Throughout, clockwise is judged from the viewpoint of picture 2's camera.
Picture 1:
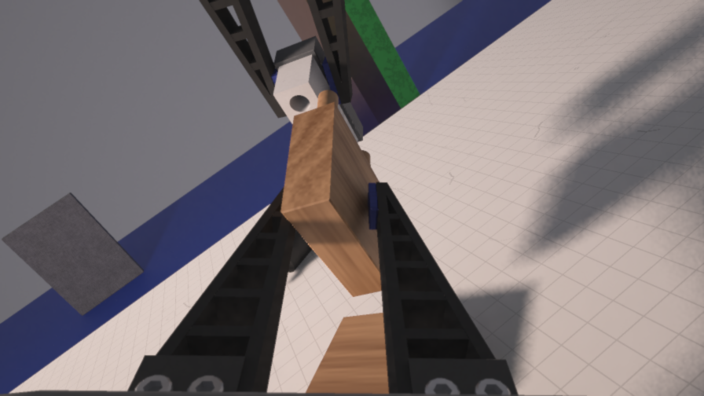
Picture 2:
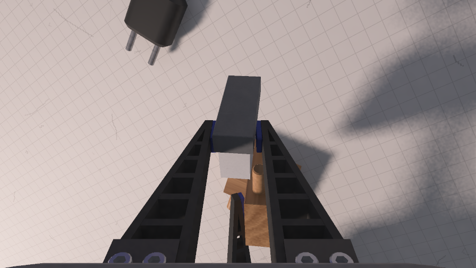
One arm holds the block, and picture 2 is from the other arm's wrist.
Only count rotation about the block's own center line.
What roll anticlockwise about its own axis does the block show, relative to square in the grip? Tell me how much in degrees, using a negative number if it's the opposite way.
-24

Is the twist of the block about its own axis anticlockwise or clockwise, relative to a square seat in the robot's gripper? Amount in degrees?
Clockwise, 24°
